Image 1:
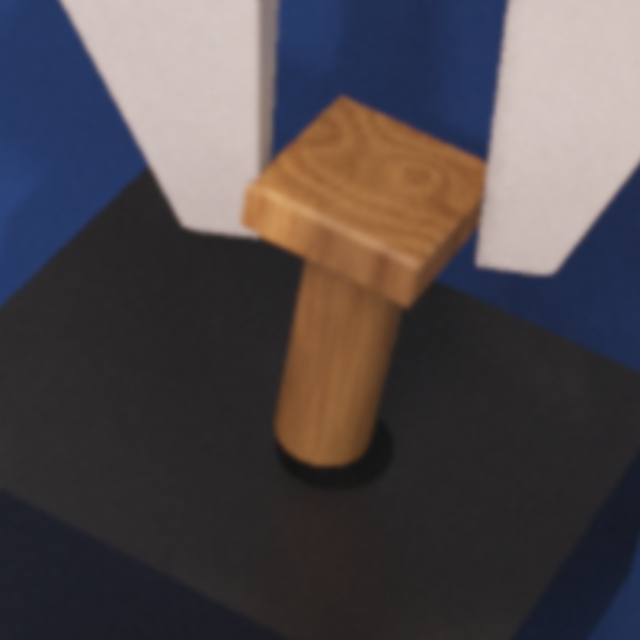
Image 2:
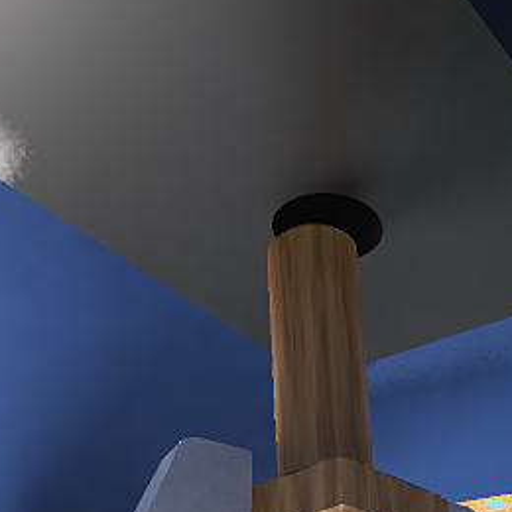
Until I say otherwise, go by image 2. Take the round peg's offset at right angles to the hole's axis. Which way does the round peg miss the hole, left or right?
left
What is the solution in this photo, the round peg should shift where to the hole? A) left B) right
B
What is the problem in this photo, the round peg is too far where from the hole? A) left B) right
A
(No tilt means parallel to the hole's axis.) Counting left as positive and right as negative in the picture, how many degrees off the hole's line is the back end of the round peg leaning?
-7°
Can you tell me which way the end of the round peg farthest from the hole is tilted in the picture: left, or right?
Right
